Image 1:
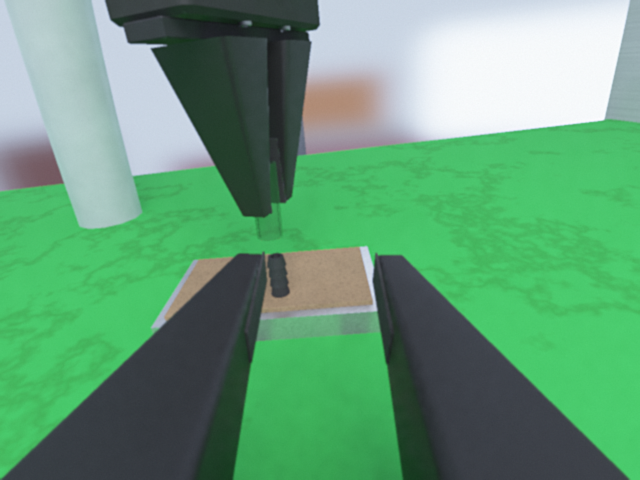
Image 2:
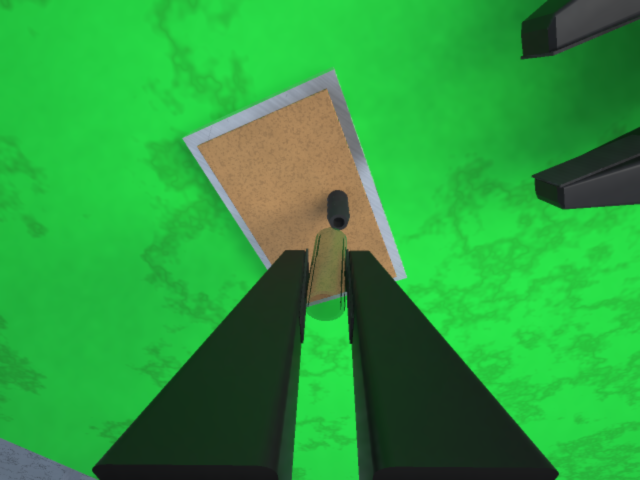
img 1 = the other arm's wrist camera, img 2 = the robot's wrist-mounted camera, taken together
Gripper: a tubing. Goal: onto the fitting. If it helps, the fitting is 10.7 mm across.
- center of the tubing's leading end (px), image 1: [270, 236]
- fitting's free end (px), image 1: [275, 256]
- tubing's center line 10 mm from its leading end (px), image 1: [268, 218]
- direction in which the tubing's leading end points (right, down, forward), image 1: [0.06, 0.93, 0.36]
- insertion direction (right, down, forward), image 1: [0.08, 0.91, 0.41]
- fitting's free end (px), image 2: [338, 222]
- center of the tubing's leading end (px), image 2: [331, 240]
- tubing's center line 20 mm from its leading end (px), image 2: [328, 270]
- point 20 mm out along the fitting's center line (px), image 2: [339, 248]
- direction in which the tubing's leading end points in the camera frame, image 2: [0.07, -0.55, 0.83]
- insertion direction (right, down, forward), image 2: [0.00, -0.55, 0.84]
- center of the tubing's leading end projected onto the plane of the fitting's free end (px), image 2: [331, 228]
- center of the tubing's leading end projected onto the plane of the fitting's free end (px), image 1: [272, 252]
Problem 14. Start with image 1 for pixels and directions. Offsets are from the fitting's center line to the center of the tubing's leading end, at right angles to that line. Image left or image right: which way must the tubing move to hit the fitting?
Image right
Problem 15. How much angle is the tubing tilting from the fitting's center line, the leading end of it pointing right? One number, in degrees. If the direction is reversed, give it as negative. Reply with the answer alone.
-2
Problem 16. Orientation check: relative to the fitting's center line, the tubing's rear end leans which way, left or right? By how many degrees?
right, 2 degrees
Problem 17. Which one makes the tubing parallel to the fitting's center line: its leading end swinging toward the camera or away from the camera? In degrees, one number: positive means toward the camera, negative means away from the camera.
-3
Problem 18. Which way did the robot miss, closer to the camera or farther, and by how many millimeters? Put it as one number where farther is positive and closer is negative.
+4.7 mm
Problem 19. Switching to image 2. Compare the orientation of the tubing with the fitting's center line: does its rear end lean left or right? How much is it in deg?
left, 4 degrees
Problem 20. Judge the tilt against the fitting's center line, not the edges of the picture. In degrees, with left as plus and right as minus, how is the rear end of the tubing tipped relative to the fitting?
+4°
